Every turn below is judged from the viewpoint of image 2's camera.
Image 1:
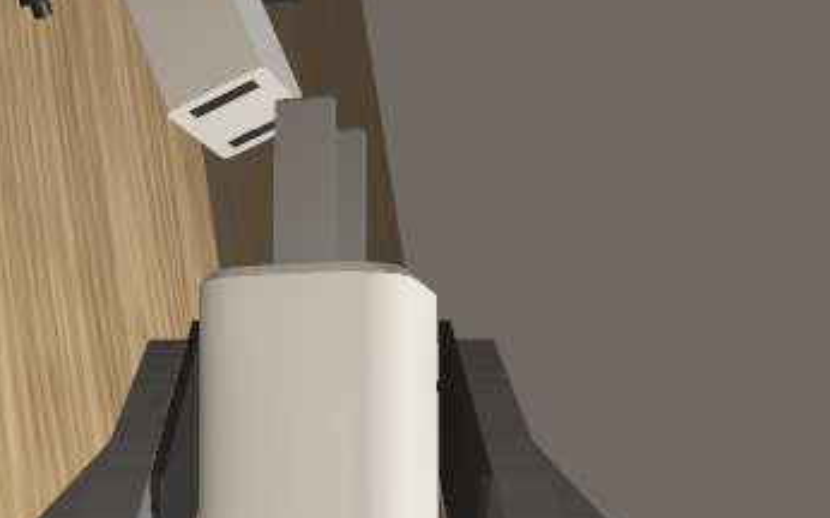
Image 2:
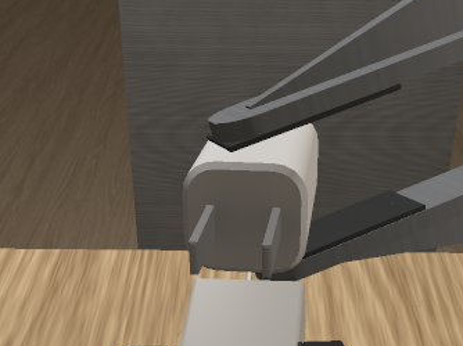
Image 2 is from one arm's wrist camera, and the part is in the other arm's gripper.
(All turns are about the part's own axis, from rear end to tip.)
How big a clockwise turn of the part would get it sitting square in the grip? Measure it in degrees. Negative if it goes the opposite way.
-16

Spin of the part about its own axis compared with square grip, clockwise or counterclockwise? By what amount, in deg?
Clockwise, 16°
